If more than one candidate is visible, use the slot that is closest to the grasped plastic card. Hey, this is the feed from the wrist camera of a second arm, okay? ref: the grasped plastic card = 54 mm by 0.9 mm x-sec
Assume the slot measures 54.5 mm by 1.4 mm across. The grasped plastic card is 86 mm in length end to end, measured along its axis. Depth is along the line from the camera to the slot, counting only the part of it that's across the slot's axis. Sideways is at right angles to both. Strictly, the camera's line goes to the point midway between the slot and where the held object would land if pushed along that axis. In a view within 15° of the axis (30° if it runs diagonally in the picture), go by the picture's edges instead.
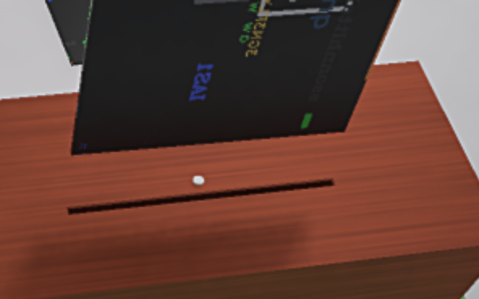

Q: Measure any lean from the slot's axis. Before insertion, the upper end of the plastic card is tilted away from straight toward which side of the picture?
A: Left
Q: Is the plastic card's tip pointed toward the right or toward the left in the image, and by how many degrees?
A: Toward the right, 4°
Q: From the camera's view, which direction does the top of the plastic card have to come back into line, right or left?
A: Right
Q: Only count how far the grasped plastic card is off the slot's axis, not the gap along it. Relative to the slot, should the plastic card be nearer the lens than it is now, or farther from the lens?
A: Nearer
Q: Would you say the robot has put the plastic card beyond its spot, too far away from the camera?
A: Yes
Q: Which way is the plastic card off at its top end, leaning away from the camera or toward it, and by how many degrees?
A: Away from the camera, 6°
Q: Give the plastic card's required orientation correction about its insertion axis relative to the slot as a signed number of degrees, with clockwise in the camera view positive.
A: -2°
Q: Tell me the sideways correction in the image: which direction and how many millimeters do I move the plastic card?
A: Right, 3 mm
